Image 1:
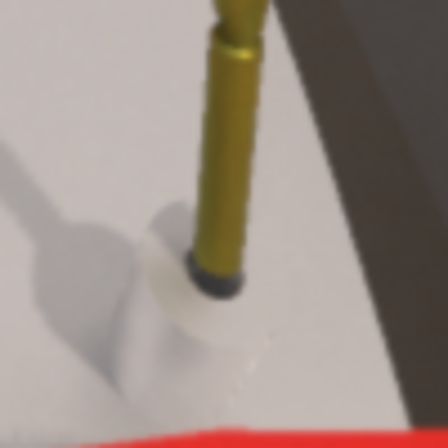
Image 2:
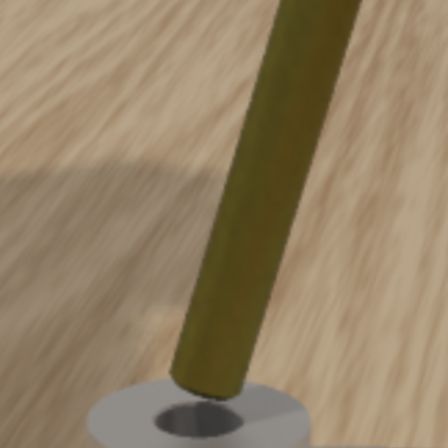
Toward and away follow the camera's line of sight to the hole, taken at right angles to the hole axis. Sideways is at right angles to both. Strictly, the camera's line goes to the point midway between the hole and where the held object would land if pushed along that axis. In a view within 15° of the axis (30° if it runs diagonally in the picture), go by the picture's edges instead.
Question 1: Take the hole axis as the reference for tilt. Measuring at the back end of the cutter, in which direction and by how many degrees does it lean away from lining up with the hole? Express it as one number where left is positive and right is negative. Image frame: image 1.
+13.5°
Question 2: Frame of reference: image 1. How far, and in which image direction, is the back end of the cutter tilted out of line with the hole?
13.5° to the left
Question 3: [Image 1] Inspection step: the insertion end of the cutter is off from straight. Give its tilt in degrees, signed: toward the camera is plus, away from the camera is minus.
10.0°
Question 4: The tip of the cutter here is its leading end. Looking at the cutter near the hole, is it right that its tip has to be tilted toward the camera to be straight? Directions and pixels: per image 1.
No
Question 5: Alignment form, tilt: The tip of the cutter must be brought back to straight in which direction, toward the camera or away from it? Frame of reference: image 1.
The tip must be brought back 10.0° away from the camera.
